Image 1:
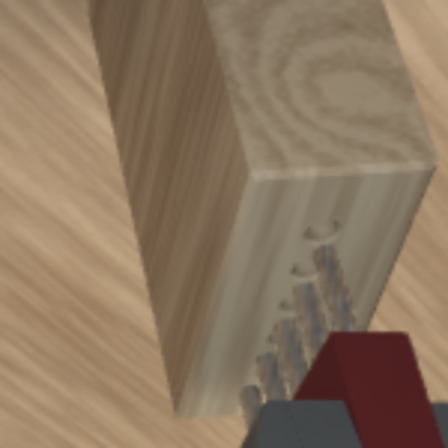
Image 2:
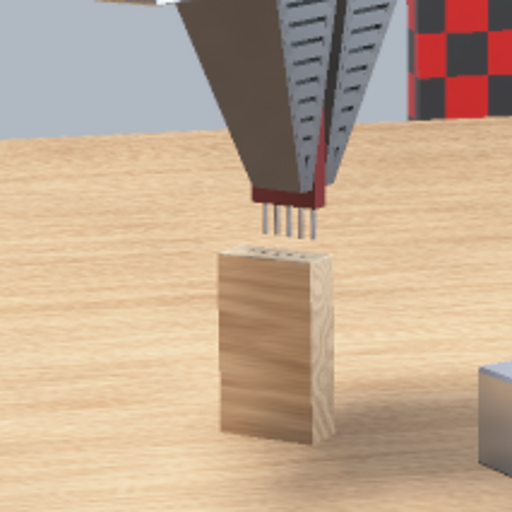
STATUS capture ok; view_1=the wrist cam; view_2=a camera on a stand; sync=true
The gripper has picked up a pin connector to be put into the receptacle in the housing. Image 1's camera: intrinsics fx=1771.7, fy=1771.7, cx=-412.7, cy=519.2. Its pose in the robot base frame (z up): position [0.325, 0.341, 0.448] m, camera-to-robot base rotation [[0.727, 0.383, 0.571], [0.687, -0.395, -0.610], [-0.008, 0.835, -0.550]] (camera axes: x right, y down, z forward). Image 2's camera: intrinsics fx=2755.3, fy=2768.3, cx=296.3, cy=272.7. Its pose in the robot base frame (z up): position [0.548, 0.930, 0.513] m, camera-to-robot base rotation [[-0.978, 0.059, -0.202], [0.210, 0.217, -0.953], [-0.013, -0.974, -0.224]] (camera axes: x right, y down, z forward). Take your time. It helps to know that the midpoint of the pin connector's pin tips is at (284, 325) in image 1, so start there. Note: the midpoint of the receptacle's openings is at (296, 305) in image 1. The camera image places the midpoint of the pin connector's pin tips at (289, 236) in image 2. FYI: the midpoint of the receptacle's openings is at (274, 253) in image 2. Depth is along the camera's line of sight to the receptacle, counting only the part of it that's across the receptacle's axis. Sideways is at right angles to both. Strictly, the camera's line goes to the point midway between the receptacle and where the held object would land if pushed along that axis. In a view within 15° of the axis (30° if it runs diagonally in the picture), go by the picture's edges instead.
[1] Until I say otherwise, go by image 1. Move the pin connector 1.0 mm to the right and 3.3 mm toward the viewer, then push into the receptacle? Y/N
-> No. That move goes the wrong way. Roll the pin connector 6° anticlockwise, as seen from its back end. Move the pin connector 1.0 mm to the right and 3.3 mm away from the viewer. Then guide it straight in.
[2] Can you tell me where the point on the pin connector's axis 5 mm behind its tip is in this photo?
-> (301, 387)
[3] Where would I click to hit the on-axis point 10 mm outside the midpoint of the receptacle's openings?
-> (329, 426)
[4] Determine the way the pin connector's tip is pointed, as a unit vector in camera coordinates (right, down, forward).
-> [0.00, -0.84, 0.54]
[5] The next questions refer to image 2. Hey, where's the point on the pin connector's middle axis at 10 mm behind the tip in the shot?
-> (288, 195)
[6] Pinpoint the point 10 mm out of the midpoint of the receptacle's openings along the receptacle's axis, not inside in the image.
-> (274, 211)
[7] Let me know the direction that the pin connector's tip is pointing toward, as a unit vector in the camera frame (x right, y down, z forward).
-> [0.02, 0.97, 0.22]
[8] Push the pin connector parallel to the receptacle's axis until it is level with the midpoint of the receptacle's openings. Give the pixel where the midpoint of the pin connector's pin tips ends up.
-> (289, 252)
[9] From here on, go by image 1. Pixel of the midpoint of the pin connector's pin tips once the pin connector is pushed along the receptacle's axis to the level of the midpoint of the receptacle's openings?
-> (272, 279)
